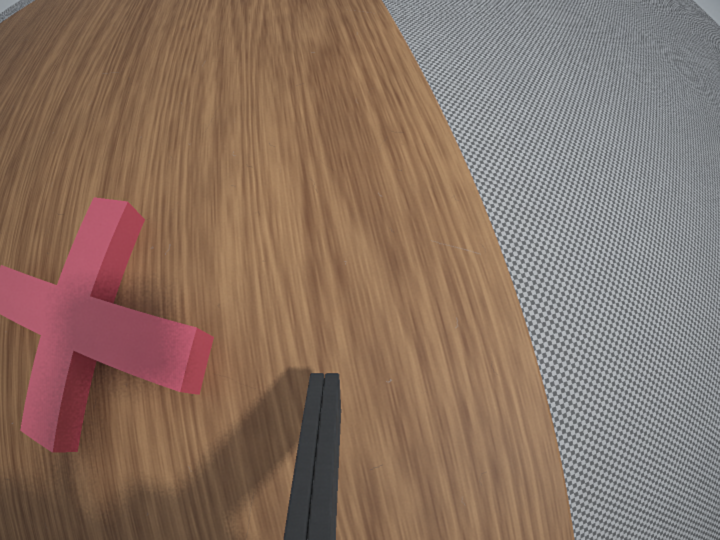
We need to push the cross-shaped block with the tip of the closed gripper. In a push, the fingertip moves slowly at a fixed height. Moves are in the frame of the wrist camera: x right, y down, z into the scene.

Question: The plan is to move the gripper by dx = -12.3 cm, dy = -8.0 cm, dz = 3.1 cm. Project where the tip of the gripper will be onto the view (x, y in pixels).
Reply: (81, 178)

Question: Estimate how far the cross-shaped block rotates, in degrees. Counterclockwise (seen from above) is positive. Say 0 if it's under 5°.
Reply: 52

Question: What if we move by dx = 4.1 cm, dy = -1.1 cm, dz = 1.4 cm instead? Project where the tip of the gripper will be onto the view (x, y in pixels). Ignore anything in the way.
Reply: (449, 345)
